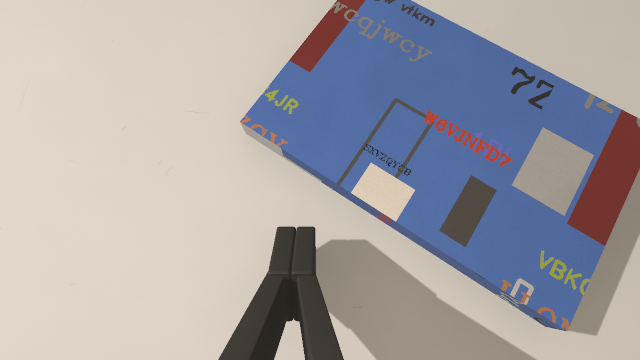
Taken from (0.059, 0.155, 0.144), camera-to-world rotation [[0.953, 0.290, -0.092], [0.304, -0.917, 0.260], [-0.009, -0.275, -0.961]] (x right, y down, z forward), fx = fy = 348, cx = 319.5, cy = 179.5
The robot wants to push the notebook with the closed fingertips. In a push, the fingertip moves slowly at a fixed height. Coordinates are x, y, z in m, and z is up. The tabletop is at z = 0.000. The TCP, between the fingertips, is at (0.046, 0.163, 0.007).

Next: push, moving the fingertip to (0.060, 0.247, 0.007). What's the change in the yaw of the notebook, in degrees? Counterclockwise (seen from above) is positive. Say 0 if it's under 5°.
-33

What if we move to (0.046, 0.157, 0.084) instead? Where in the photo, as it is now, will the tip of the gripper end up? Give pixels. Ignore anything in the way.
(253, 245)

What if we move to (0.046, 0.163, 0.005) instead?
(297, 249)
